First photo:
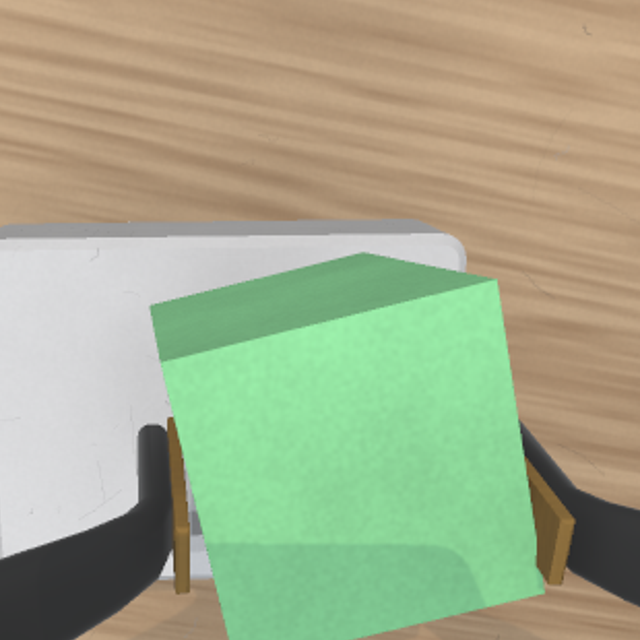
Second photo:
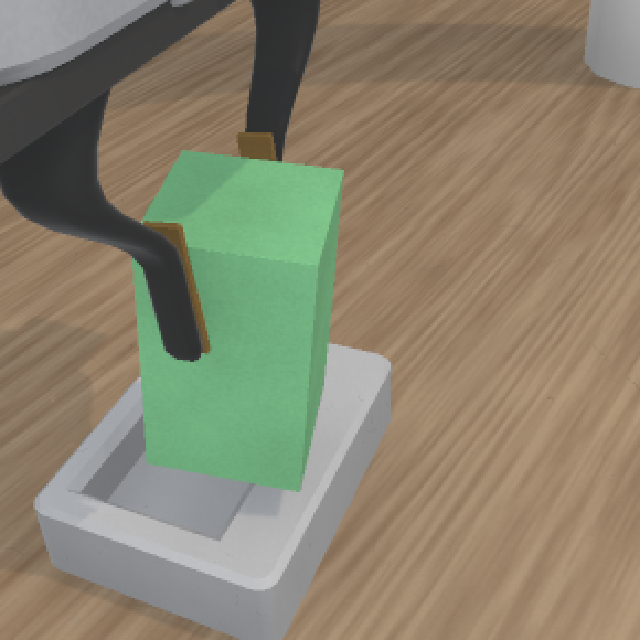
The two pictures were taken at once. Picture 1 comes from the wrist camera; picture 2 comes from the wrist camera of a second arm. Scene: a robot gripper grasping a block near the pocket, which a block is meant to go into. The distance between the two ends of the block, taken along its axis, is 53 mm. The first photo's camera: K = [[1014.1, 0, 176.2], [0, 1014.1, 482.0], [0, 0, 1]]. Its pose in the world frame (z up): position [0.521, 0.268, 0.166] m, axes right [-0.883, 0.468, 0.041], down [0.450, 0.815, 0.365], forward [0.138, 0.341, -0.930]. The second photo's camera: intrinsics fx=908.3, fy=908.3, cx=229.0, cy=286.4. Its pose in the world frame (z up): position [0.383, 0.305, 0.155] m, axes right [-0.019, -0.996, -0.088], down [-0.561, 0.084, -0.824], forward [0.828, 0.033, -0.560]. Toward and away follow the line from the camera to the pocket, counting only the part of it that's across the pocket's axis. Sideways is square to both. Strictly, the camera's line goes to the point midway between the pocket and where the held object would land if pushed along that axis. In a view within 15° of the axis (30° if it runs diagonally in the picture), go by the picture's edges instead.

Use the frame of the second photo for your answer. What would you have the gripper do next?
Swing the block's tail end 5 deg left and 4 deg away from the camera, pivoting on its tip. Roll it 13 deg clockwise, as seen from its tail end. Shift the block 12.6 mm left and 3.2 mm away from the camera. Then guide it straight in.
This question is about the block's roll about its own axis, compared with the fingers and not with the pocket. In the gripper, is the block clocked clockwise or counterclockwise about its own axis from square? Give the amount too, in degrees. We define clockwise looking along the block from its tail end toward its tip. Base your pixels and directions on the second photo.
counterclockwise, 13 deg
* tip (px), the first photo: (278, 384)
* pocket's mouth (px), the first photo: (295, 444)
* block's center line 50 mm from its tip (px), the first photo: (353, 474)
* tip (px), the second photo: (239, 422)
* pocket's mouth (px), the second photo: (182, 453)
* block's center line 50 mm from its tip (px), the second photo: (243, 216)
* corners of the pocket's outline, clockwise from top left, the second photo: (156, 390), (281, 424), (215, 531), (78, 485)
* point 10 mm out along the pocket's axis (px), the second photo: (177, 419)
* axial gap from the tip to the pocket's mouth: 9.5 mm
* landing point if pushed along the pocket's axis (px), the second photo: (243, 455)
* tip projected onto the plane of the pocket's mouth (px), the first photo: (270, 367)
